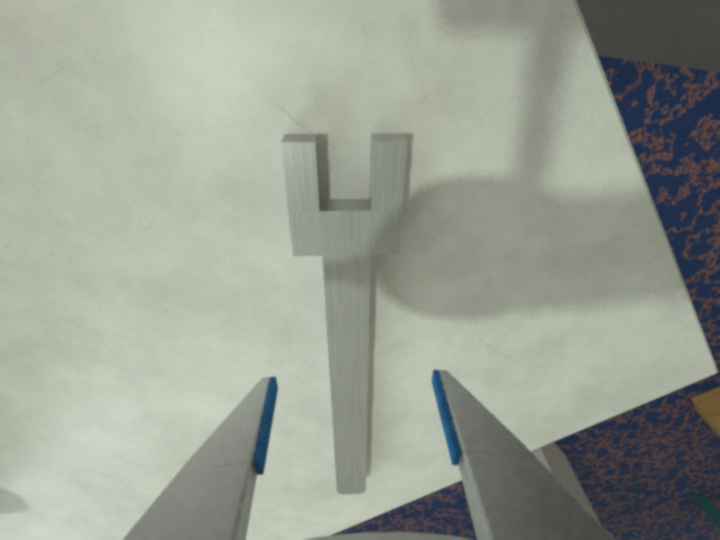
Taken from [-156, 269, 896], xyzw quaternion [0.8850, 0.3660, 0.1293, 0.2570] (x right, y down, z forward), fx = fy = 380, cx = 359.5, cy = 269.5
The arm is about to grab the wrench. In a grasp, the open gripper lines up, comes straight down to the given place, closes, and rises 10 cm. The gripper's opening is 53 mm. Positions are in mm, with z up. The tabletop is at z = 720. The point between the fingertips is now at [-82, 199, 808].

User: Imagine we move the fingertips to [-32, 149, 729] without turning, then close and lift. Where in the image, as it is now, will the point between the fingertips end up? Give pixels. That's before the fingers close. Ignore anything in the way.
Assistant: [350, 355]

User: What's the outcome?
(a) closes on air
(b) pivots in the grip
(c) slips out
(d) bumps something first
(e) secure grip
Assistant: e

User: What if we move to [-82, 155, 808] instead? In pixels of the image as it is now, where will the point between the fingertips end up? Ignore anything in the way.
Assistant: [273, 435]

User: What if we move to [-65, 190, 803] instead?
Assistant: [368, 401]
